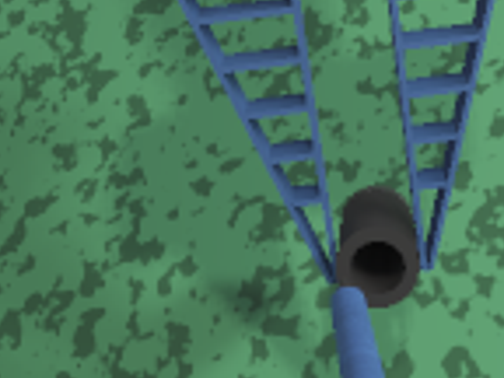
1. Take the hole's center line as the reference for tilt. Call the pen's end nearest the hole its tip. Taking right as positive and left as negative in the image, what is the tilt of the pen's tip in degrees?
-5°
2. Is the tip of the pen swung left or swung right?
It's swung left.
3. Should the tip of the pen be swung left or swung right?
It should be swung right.
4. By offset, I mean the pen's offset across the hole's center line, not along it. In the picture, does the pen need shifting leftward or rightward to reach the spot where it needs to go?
It needs shifting rightward.
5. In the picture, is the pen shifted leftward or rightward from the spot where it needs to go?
It's shifted leftward.
